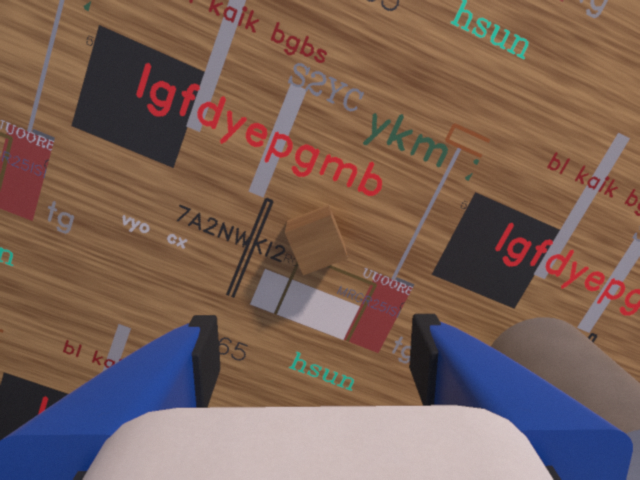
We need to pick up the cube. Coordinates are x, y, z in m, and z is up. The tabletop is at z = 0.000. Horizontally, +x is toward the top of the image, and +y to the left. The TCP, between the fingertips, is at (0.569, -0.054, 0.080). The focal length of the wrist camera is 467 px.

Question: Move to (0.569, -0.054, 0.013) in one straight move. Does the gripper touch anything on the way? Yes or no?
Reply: No

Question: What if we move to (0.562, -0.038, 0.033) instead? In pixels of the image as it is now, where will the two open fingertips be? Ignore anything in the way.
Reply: (202, 303) and (349, 302)

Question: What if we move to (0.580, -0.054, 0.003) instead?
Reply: (248, 243) and (379, 242)

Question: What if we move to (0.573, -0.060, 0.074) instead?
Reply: (237, 323) and (423, 322)

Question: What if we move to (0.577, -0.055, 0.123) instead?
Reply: (183, 403) and (451, 401)
